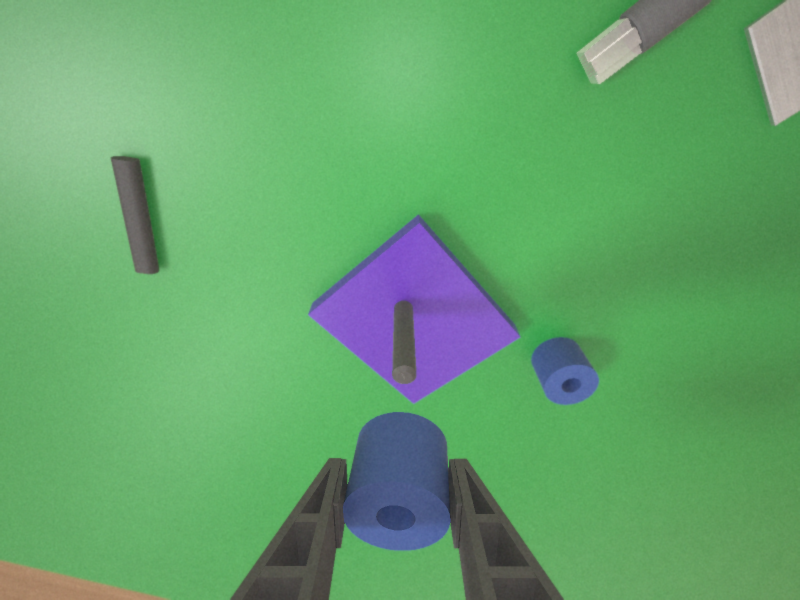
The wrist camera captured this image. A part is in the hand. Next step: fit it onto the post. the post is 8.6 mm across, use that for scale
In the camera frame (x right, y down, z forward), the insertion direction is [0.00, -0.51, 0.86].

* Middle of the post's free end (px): (404, 377)
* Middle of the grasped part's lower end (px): (402, 445)
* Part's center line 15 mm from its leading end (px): (398, 492)
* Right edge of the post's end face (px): (412, 377)
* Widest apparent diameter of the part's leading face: 89 px
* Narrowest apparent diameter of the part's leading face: 64 px
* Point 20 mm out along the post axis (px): (405, 423)
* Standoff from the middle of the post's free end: 28 mm
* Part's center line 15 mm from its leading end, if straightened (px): (402, 495)
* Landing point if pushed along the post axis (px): (401, 376)
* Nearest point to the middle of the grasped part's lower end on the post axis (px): (405, 446)

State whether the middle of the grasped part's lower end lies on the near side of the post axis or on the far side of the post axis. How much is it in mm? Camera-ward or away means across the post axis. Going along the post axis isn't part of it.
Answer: Near side, 1 mm

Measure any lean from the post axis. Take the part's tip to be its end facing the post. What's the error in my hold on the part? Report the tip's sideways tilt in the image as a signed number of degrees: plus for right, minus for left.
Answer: 4°

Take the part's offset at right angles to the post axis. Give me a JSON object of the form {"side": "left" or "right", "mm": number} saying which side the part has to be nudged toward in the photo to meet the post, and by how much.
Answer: {"side": "right", "mm": 1}

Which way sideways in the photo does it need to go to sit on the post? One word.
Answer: right
